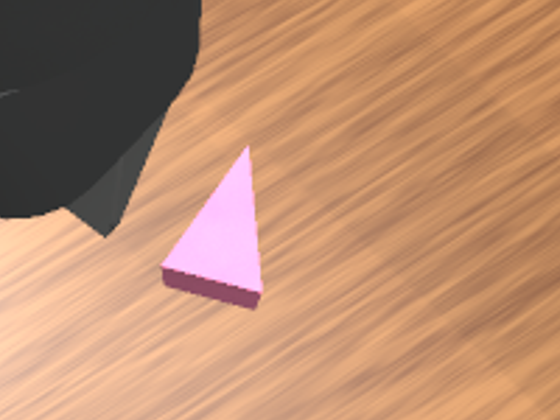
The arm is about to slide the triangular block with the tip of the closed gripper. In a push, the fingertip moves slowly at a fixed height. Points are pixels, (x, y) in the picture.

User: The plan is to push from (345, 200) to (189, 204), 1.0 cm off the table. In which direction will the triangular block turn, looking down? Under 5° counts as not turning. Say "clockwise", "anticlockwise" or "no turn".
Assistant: anticlockwise

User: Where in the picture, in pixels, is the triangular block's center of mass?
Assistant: (222, 245)

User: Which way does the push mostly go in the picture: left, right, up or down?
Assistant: left
